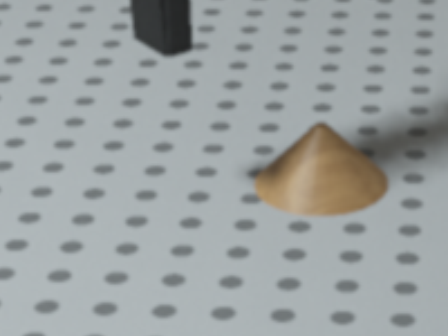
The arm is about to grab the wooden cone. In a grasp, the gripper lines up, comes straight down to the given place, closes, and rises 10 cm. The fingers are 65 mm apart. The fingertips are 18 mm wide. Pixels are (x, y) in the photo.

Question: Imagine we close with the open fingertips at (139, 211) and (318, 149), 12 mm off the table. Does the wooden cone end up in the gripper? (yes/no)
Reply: no
